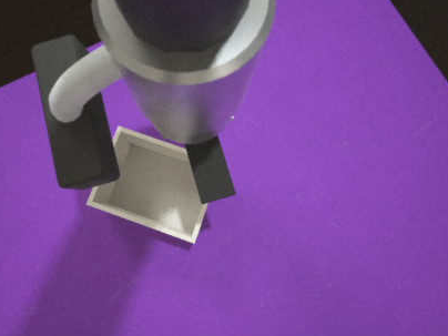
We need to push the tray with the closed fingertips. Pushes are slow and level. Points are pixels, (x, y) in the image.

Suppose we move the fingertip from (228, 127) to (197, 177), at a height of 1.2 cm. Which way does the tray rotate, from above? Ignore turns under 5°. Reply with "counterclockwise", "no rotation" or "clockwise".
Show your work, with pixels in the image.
In the image, it goes mostly down.
The center of mass is at (159, 185).
The push's line passes right of the center of mass.
Pushing down, right of the center of mass, turns it clockwise.
Answer: clockwise
